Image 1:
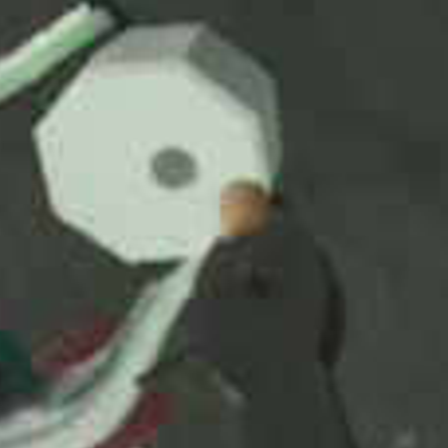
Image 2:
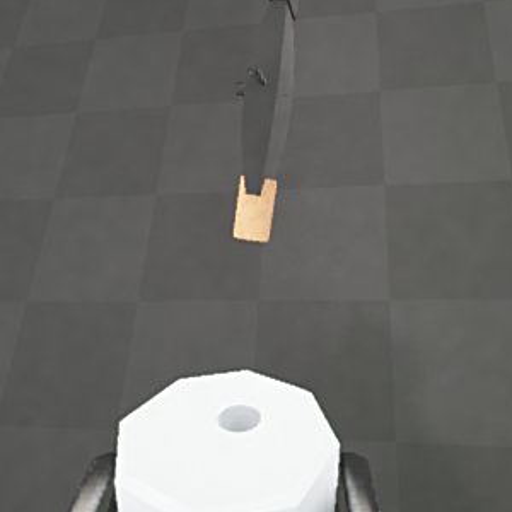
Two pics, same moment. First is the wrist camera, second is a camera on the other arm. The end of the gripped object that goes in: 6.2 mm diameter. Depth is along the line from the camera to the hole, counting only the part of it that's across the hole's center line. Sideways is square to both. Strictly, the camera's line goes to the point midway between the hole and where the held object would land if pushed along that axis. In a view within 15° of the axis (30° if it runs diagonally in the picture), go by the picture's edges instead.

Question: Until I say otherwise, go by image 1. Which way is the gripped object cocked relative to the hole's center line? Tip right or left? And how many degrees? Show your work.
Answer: Tip at (242, 200)
30 mm back along its center line: (275, 339)
If it were straight, that would be at (195, 349)
The difference has a component of 70.9 px right
At about 10.13 px/mm, that's 70.9 / 10.13 = 7.0 mm
Its back end leans asin(7.0 / 30) = 13° that way, so its tip points left
Answer: Left, 13°
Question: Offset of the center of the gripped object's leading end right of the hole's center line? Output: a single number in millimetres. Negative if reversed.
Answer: 10.0
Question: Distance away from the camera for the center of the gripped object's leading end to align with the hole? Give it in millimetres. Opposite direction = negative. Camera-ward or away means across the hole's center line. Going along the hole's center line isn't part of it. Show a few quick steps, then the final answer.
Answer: Image 1: tip at (242, 200), hole at (173, 169)
Image 2: tip at (250, 238), hole at (239, 417)
Let g be the gap along the axis, d the offset away from image 1's camera, and s the offset to the right in image 1
s ≈ 10.0 mm
In image 1 it looks 0.3 mm out along the axis: 0.5 g + 0.86 d - 0.05 s = 0.3
In image 2 it looks 29.5 mm out along the axis: 0.8 g - 0.54 d + 0.27 s = 29.5
Solving: g = 24.5 mm, d = -13.3 mm
Answer: 13.3
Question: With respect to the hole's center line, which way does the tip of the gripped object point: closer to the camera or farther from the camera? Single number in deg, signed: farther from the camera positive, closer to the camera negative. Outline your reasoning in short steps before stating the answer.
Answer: Tip at (242, 200)
30 mm back along its center line: (275, 339)
If it were straight, that would be at (195, 349)
The difference has a component of 28.3 px closer to the camera
At about 8.45 px/mm, that's 28.3 / 8.45 = 3.3 mm
Its back end leans asin(3.3 / 30) = 6° that way, so its tip points farther from the camera
Answer: 6
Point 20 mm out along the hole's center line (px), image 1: (140, 241)
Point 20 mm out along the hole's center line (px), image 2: (236, 301)
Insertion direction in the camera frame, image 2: [-0.01, 0.94, 0.33]
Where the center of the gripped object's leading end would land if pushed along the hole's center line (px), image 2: (252, 361)
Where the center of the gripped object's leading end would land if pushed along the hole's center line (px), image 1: (269, 116)
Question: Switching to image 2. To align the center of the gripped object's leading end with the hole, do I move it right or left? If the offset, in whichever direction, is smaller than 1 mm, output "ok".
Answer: Left
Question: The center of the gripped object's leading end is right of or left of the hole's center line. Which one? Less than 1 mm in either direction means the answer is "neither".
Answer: Right
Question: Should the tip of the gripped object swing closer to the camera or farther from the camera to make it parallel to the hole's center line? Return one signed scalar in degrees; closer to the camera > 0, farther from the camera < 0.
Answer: -12
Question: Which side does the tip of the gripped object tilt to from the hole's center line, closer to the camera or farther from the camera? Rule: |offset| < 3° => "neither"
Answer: Closer
